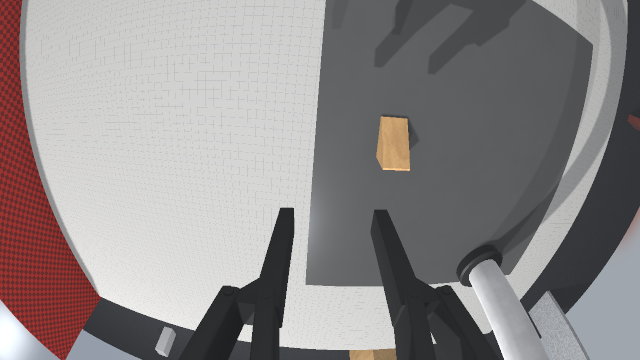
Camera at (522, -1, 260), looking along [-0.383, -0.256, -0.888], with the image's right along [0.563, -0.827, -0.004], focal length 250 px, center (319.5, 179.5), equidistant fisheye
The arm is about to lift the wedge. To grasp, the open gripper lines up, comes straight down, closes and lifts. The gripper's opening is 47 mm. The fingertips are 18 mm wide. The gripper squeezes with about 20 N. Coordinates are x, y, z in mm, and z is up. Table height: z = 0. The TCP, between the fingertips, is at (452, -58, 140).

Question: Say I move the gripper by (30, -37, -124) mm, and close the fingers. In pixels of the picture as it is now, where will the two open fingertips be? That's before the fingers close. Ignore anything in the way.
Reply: (351, 145) and (395, 147)

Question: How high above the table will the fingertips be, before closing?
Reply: 16 mm

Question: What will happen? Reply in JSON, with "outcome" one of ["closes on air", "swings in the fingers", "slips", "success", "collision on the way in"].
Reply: {"outcome": "collision on the way in"}

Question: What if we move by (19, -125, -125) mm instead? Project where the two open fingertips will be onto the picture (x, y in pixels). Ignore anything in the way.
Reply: (404, 192) and (439, 193)

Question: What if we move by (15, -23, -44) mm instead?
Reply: (335, 185) and (396, 187)

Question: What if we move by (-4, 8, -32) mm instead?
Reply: (286, 192) and (352, 193)

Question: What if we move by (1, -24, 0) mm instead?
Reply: (328, 236) and (400, 236)
